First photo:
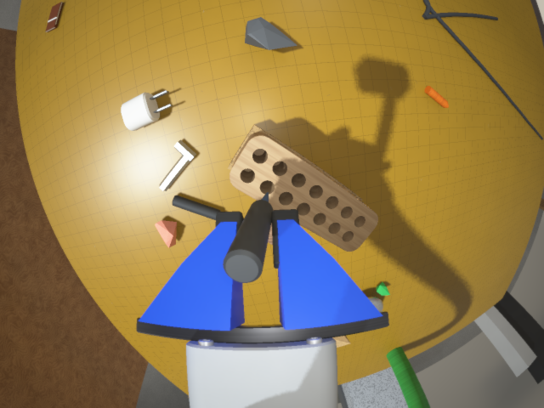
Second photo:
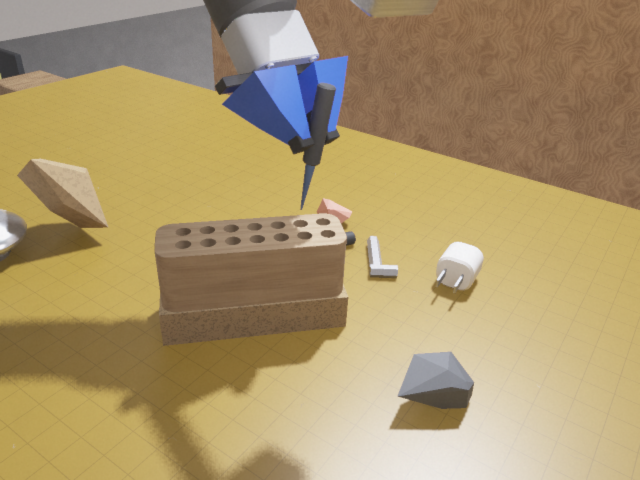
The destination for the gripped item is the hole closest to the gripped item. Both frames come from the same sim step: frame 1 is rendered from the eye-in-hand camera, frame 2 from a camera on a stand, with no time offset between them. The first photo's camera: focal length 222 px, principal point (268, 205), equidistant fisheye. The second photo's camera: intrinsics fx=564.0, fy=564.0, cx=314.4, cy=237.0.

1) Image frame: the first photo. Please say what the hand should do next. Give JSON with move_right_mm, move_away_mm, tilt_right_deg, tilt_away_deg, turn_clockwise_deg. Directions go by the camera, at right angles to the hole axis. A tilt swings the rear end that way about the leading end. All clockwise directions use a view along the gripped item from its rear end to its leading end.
{"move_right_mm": 0.6, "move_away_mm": -0.3, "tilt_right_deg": 8, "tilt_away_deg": 6, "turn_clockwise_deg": 0}
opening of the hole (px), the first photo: (267, 187)
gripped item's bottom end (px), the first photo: (267, 193)
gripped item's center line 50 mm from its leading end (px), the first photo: (256, 226)
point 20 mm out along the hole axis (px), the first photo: (269, 198)
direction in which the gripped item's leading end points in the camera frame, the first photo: [0.08, -0.31, 0.95]
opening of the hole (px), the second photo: (300, 223)
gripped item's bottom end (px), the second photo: (301, 209)
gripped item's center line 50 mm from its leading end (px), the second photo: (317, 133)
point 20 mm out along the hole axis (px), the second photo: (301, 195)
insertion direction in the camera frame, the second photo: [-0.03, 0.85, 0.53]
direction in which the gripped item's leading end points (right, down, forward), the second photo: [-0.20, 0.86, 0.47]
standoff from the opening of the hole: 9.7 mm
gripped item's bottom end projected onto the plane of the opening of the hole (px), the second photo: (300, 223)
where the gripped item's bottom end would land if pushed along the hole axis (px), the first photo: (266, 188)
